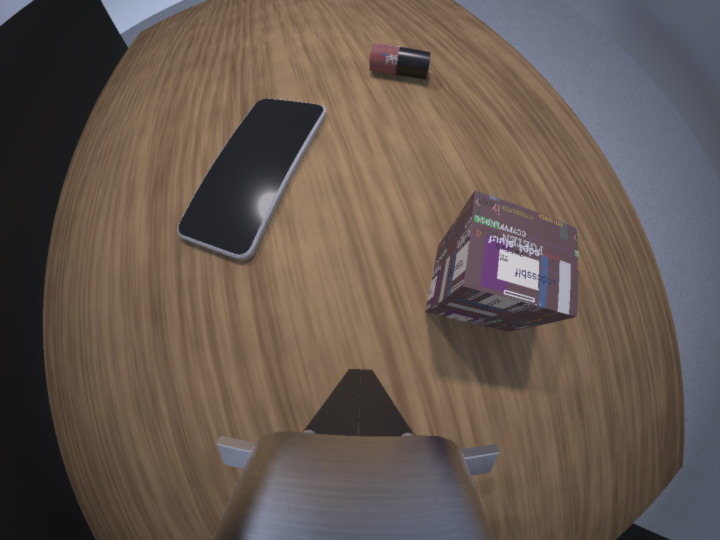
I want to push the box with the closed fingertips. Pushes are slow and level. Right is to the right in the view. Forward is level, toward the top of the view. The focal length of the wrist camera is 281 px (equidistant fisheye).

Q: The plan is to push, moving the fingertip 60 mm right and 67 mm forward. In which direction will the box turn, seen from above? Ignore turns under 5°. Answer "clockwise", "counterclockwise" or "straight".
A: clockwise

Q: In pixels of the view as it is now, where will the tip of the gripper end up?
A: (448, 269)

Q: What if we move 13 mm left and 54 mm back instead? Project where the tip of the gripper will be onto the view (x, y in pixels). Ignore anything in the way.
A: (340, 453)
